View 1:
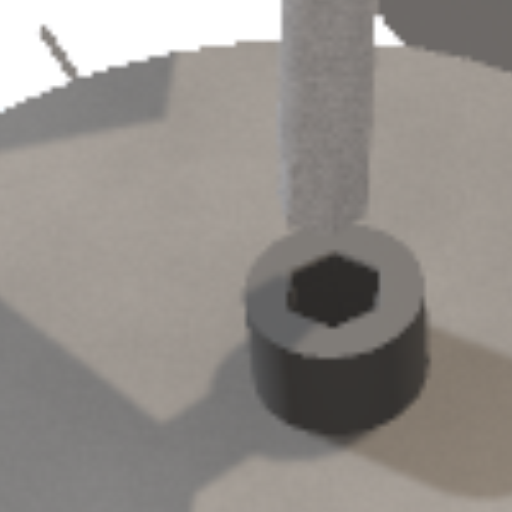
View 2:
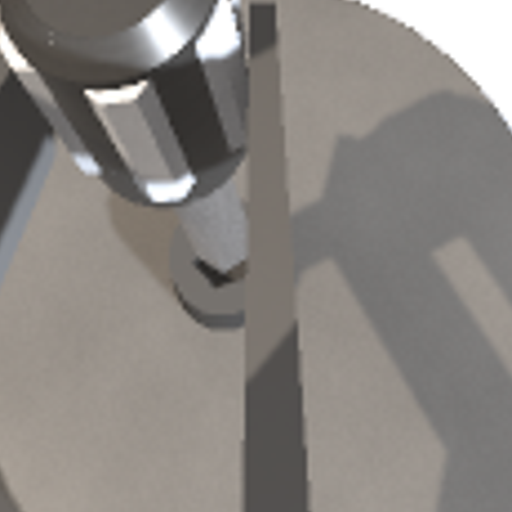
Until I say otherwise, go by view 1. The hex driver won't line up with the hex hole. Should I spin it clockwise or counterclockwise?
Spin it 14° clockwise.
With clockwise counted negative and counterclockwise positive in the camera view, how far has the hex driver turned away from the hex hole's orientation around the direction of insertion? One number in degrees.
+14°
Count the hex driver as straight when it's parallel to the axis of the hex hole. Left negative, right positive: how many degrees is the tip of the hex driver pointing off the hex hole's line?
-5°
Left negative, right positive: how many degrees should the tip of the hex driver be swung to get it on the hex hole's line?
5°
